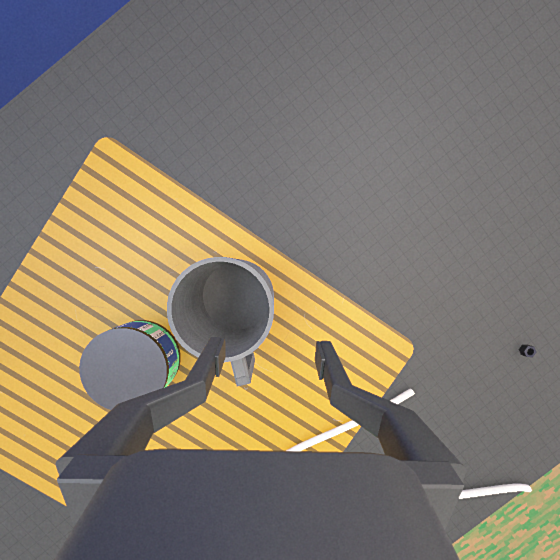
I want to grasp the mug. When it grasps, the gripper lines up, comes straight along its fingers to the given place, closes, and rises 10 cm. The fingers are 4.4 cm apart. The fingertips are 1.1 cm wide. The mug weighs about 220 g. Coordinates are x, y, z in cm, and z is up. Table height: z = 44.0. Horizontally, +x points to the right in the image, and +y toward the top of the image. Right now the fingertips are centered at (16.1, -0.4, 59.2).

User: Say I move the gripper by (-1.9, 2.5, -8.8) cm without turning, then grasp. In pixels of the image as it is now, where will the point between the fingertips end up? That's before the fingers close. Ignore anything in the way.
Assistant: (249, 284)

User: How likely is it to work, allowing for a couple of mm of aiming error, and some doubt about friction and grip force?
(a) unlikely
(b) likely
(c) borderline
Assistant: b

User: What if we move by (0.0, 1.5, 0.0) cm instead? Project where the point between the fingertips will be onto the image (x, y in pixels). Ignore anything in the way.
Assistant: (270, 318)

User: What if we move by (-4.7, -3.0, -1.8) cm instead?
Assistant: (188, 390)

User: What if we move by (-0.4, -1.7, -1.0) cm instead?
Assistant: (263, 372)

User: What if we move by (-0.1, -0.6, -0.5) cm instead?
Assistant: (268, 356)
